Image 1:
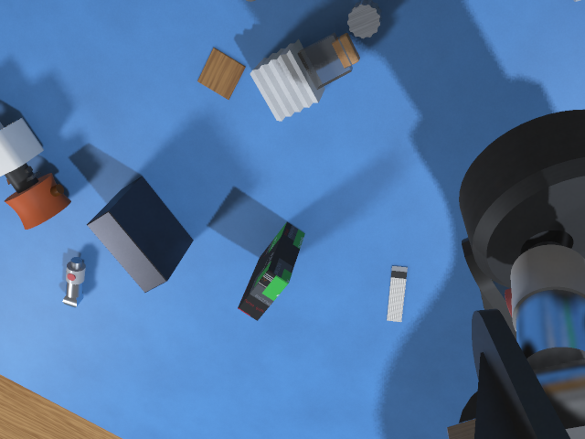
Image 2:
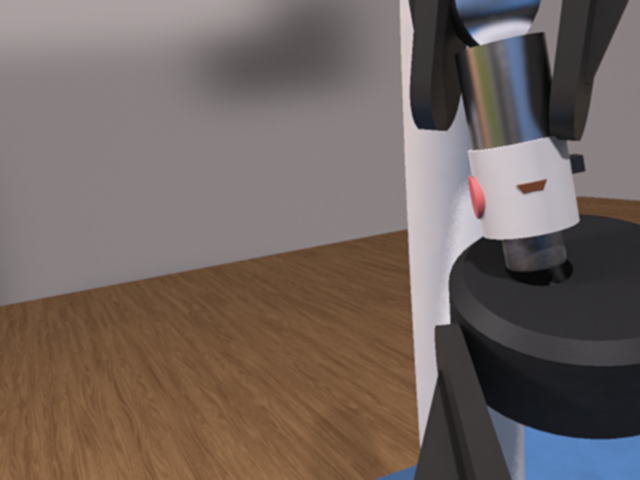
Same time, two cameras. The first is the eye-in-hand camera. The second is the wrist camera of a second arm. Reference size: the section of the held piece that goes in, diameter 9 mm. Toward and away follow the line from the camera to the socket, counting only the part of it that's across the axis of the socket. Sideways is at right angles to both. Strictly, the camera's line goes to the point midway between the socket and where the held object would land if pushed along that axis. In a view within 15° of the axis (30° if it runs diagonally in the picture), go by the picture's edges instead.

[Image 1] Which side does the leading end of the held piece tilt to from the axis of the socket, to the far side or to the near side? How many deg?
Far side, 20°
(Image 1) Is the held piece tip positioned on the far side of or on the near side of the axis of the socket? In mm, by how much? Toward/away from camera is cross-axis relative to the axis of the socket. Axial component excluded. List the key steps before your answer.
Image 1: leading end at x=547, y=259, socket at x=546, y=247
Image 2: leading end at x=536, y=263, socket at x=538, y=267
Let g be the gap along the axis, d the offset away from image 1's camera, and s the offset to the right in image 1
s ≈ -0.6 mm
In image 1 it looks 2.2 mm out along the axis: 0.79 g + 0.61 d = 2.2
In image 2 it looks 0.6 mm out along the axis: 0.84 g - 0.54 d + 0.1 s = 0.6
Solving: g = 1.7 mm, d = 1.4 mm
Answer: Far side, 1.4 mm
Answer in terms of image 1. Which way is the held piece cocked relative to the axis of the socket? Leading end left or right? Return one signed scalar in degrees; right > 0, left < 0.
7
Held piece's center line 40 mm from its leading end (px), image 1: x=567, y=410
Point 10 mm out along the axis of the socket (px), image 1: x=562, y=287
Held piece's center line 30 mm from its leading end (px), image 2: x=502, y=68
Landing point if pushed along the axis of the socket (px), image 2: x=536, y=273
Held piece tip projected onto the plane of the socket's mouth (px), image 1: x=545, y=252
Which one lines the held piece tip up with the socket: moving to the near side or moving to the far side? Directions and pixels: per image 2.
Far side
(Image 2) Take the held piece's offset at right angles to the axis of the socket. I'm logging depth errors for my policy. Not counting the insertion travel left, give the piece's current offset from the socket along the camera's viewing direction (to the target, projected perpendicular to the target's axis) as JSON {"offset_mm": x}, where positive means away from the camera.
{"offset_mm": -1.5}
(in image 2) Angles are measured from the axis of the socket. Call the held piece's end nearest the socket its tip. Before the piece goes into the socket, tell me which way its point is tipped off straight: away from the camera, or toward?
Toward
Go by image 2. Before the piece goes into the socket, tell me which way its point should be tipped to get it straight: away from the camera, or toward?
Away
